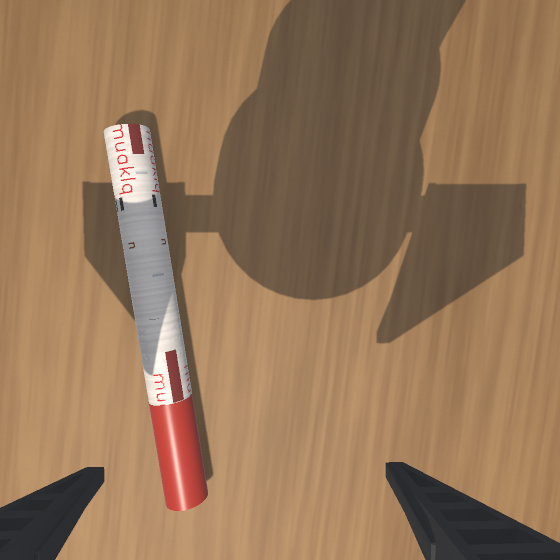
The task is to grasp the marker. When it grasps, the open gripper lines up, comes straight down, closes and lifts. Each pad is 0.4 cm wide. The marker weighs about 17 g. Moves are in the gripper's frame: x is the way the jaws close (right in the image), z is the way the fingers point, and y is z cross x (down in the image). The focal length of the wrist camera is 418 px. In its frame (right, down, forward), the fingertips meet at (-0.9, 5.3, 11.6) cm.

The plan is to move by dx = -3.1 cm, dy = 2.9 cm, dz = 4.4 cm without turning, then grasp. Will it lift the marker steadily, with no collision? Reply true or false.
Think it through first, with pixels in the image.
Open fingertips: (70, 488) and (274, 485)
Their height above the table: 0.8 cm
Way in: clear.
The fingers overlap it by 0.9 cm from their tips.
Width at the pads: 1.6 cm
Once gripped, the pads press on it about 5° from head-on.
Weight: about 17 g
Center of mass: (158, 320), 6.6 cm horizontally from the middle of where it's gripped
The pads can hold that.
Answer: true

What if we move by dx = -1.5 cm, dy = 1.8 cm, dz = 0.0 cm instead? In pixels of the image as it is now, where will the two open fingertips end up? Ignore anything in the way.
(51, 538) and (331, 532)

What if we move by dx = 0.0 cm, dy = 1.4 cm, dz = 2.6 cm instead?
(135, 473) and (363, 469)

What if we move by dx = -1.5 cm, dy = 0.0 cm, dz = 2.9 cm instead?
(93, 430) and (318, 427)

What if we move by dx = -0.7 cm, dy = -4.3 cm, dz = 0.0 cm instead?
(73, 318) and (361, 316)

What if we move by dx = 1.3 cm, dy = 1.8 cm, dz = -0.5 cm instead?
(147, 548) and (434, 541)

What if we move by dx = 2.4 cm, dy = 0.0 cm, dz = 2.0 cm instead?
(203, 440) and (439, 436)
